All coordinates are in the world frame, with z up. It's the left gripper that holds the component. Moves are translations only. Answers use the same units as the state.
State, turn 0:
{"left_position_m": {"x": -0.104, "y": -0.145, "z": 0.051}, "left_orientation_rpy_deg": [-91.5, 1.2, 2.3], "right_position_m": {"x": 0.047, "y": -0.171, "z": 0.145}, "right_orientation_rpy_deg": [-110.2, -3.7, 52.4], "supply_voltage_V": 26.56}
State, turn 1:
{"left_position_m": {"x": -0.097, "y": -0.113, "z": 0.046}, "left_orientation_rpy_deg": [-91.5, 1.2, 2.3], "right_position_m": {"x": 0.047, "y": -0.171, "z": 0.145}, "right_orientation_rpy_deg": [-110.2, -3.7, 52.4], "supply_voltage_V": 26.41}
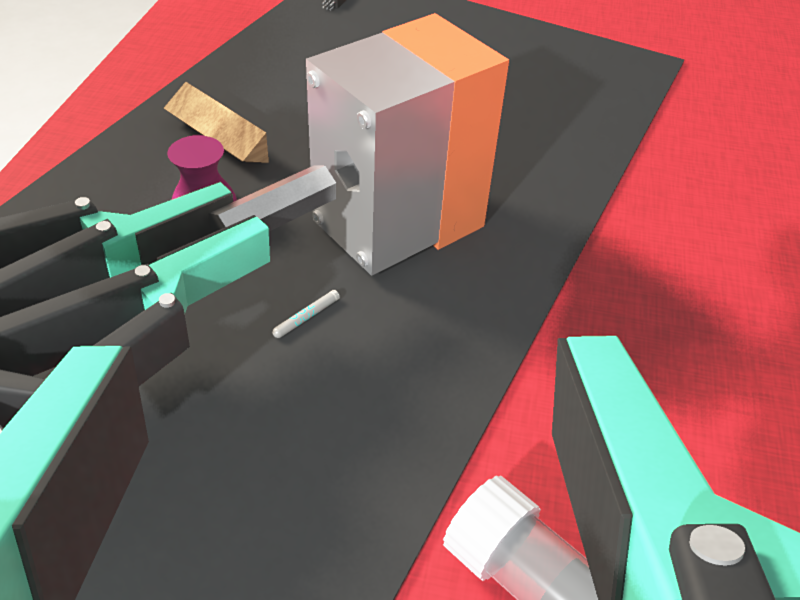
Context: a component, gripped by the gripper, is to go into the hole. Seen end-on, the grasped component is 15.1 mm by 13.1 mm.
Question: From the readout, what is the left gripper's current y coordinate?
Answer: -0.113
